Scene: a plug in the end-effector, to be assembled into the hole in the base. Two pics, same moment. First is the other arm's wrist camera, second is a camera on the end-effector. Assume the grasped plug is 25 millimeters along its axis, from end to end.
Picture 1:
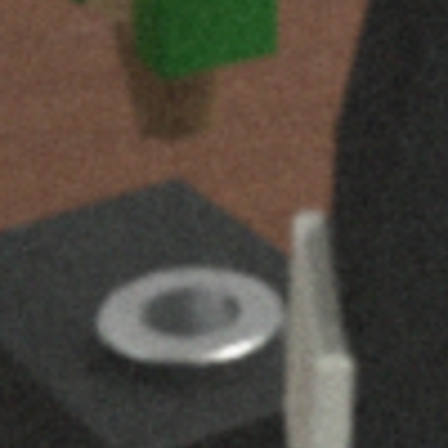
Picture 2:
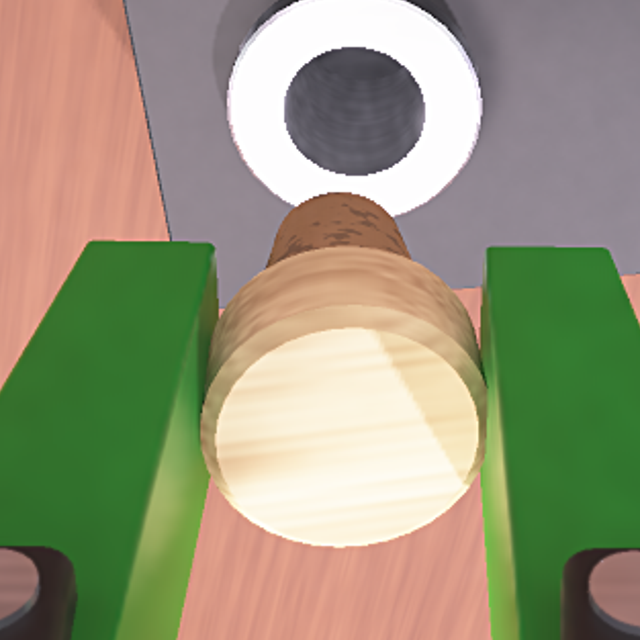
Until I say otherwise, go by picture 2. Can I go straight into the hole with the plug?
No. Tilt the plug's back end 4 degrees left, pivoting on its tip. Then guide it straight in.
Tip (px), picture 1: (178, 125)
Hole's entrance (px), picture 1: (189, 311)
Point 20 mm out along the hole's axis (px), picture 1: (181, 169)
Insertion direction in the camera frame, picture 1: [0.07, 0.81, 0.59]
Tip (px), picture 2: (338, 248)
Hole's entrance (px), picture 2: (354, 112)
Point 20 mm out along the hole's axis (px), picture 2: (345, 213)
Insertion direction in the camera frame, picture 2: [-0.03, -0.44, 0.90]
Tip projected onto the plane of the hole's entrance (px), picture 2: (351, 112)
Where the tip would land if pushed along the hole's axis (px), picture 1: (190, 312)
